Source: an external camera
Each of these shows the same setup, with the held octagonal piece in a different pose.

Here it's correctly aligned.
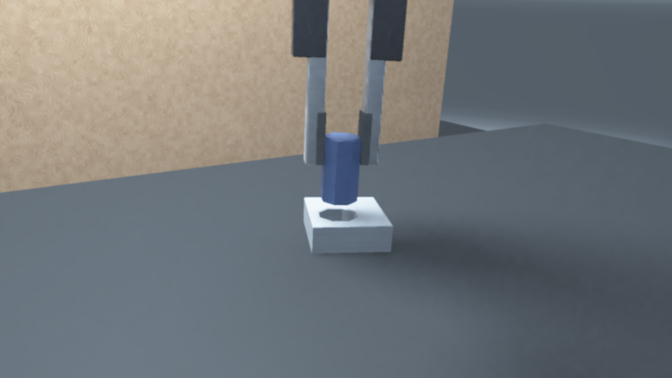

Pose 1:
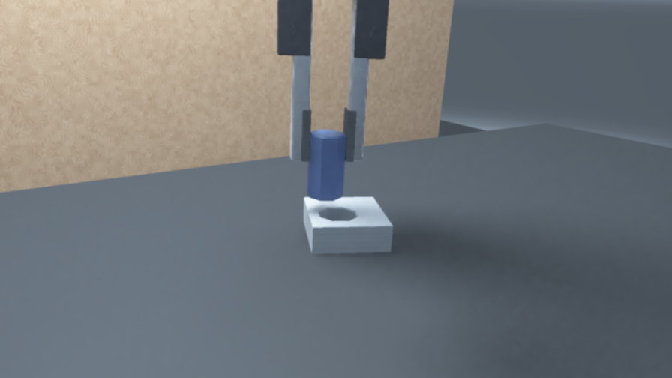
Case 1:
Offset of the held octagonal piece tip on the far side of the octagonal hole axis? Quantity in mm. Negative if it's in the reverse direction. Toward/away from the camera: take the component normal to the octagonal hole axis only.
7.9
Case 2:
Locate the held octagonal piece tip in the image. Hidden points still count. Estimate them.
(324, 195)
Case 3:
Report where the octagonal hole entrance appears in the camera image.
(337, 214)

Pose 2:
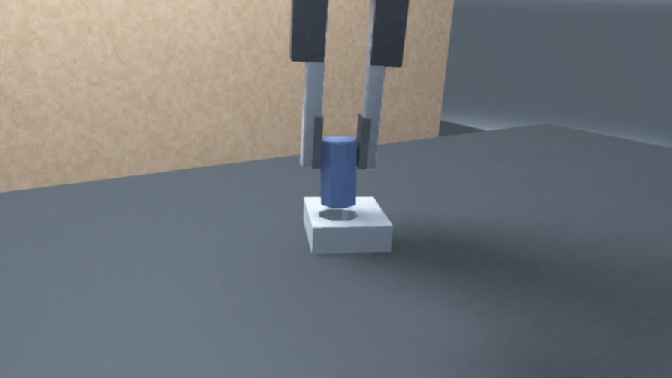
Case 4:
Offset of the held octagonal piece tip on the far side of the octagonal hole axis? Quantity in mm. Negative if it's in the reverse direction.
0.0
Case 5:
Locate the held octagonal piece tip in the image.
(338, 203)
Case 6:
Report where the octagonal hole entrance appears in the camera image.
(337, 214)

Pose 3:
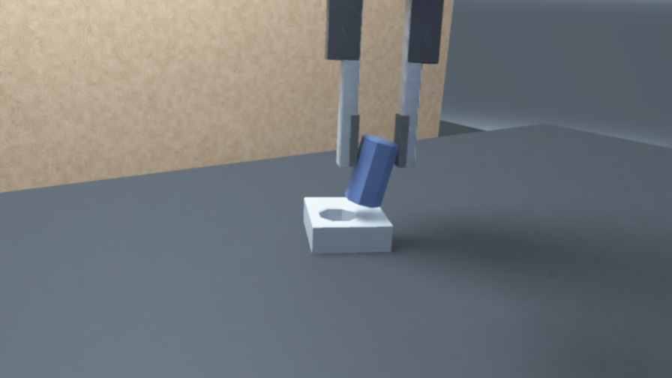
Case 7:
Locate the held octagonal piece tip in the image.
(362, 201)
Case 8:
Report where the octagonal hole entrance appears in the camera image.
(337, 214)

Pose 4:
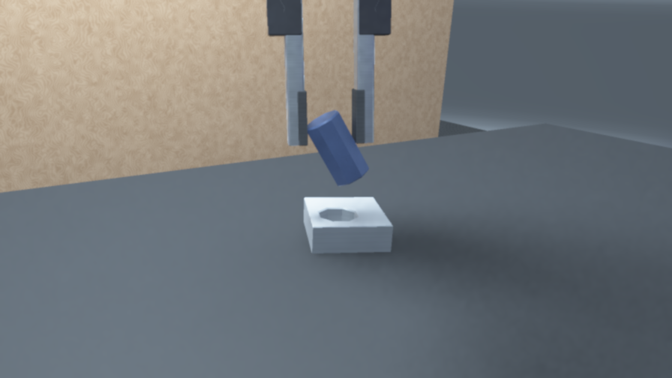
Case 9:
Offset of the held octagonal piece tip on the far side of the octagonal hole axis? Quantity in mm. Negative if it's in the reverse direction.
0.7
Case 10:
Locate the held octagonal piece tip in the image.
(352, 176)
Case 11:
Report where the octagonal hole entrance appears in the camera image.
(337, 214)

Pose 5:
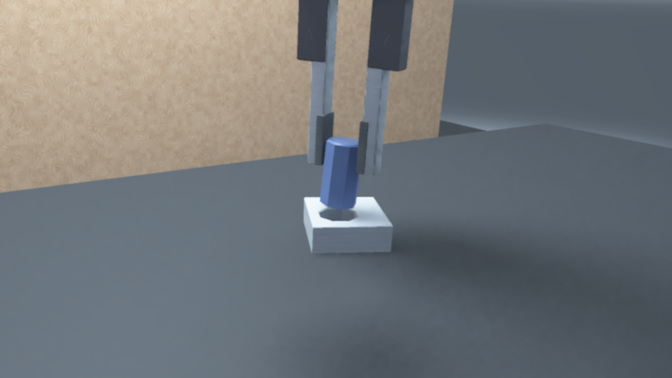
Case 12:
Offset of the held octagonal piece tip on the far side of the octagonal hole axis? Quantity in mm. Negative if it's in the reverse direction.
2.7
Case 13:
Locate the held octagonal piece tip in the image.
(337, 203)
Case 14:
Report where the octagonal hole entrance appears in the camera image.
(337, 214)

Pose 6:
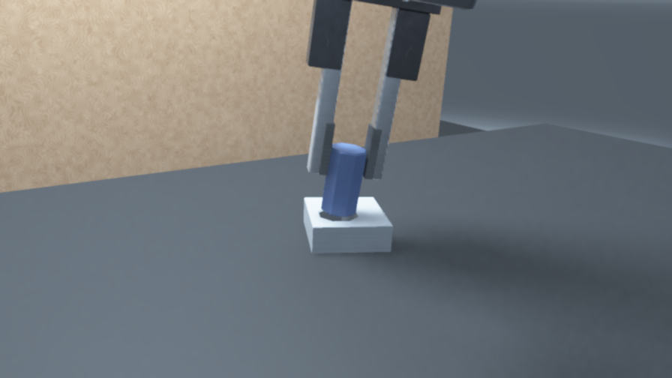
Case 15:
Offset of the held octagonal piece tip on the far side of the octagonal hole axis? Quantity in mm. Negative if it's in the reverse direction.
0.0
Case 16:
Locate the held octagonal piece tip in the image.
(338, 209)
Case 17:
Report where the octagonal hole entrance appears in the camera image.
(337, 214)

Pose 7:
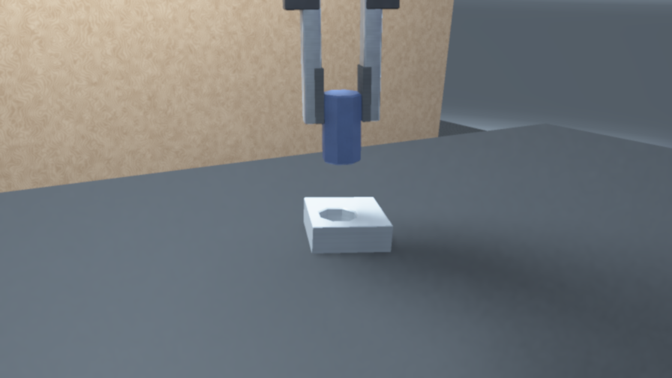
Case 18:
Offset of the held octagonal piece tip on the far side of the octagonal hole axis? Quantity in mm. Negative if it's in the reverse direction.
-2.0
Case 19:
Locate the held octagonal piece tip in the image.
(341, 160)
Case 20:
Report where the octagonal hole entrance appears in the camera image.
(337, 214)
